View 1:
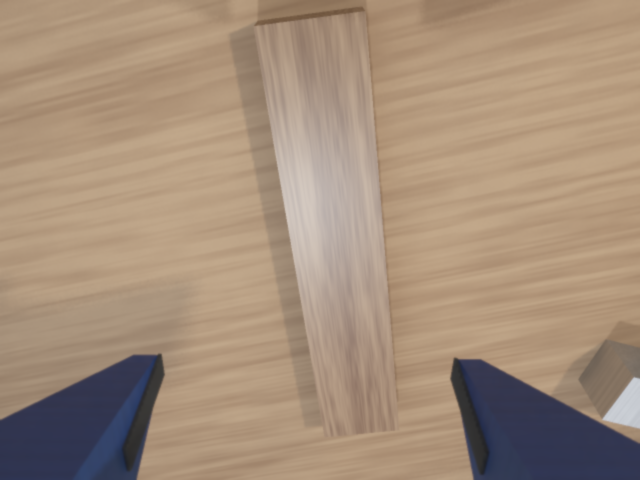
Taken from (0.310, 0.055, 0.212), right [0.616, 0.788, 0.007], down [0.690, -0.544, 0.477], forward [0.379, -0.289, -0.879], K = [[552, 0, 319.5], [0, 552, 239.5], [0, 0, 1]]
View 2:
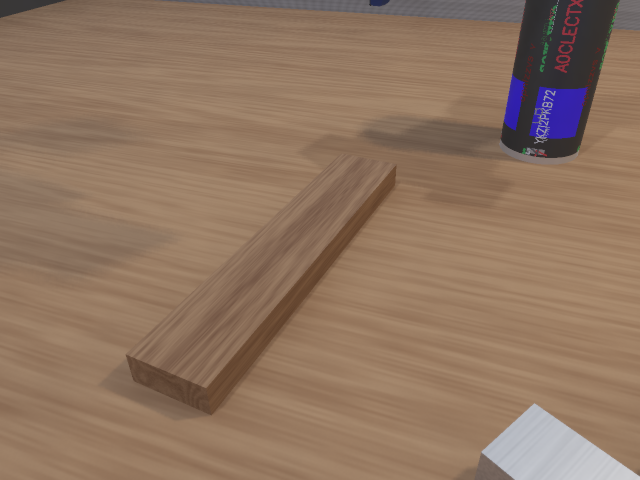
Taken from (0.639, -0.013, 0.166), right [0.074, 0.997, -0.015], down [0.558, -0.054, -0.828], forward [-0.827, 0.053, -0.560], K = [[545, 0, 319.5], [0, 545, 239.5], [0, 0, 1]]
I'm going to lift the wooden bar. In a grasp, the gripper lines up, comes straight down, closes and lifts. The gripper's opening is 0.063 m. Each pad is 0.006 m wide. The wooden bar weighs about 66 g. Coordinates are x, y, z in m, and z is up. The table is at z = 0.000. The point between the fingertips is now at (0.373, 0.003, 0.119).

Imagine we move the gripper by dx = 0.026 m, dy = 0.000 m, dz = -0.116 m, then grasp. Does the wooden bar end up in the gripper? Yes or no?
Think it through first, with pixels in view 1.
Open fingertips: (274, 216) and (424, 219)
Their height above the table: 0.003 m
Way in: clear.
The fingers overlap it by 0.012 m from their tips.
Width at the pads: 0.037 m
Once gripped, the pads press on it about 5° from head-on.
Weight: about 66 g
Center of mass: (340, 259), 0.018 m horizontally from the middle of where it's gripped
The pads can hold that.
Answer: Yes
